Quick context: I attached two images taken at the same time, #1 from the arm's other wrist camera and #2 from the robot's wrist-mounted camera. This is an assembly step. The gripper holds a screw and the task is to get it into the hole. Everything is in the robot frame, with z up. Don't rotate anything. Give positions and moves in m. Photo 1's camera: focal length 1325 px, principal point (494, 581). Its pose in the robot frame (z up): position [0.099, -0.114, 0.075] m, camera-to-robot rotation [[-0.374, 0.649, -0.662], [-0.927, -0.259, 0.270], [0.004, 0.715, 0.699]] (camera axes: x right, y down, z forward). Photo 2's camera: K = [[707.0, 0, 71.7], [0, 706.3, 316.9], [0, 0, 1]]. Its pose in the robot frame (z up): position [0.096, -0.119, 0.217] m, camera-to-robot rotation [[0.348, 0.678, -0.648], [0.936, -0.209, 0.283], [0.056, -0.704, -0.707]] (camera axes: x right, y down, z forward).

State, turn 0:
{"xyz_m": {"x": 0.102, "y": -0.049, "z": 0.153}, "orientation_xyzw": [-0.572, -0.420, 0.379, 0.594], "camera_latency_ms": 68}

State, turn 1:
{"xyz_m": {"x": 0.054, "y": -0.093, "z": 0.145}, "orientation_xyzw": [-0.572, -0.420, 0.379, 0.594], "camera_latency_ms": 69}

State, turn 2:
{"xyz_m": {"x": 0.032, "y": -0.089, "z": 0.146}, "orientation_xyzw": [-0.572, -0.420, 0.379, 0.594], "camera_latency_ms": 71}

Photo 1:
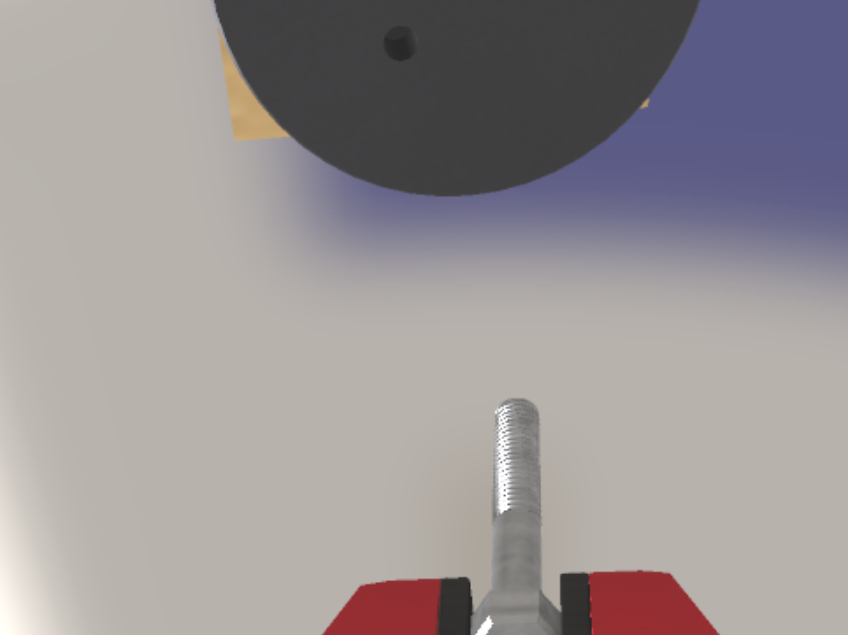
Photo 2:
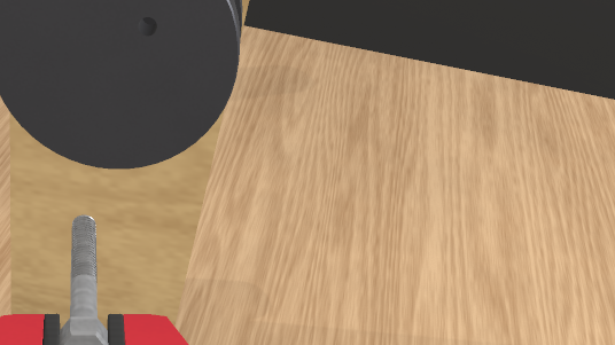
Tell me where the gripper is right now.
{"x": 0.032, "y": -0.089, "z": 0.146}

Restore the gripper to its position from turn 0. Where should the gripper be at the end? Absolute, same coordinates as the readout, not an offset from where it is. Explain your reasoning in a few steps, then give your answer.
Now at {"x": 0.032, "y": -0.089, "z": 0.146}
Move by {"x": 0.070, "y": 0.040, "z": 0.007}
x: 0.032 + 0.070 = 0.102
y: -0.089 + 0.040 = -0.049
z: 0.146 + 0.007 = 0.153
=> {"x": 0.102, "y": -0.049, "z": 0.153}

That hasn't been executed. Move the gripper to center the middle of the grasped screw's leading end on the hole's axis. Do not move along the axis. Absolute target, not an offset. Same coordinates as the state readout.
{"x": 0.032, "y": -0.089, "z": 0.146}
